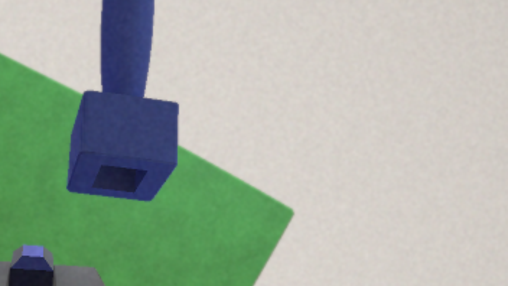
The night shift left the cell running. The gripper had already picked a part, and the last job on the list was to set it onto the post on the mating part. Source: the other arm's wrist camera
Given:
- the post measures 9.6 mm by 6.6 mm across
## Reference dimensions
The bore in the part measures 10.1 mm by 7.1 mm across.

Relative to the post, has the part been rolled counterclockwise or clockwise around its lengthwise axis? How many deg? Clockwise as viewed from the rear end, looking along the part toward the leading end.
counterclockwise, 3°
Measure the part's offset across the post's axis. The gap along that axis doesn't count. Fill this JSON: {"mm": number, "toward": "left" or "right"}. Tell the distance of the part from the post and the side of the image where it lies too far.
{"mm": 12.5, "toward": "right"}
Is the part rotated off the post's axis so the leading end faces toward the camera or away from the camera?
toward
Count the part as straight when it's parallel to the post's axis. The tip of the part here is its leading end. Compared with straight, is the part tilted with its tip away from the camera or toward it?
It's tilted with its tip toward the camera.
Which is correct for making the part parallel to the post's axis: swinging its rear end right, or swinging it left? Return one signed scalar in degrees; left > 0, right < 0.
0
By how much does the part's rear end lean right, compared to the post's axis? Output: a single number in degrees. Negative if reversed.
0
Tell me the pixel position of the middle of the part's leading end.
[118, 179]
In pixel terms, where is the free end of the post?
[33, 250]
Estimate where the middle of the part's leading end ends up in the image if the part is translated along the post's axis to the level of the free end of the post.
[111, 255]
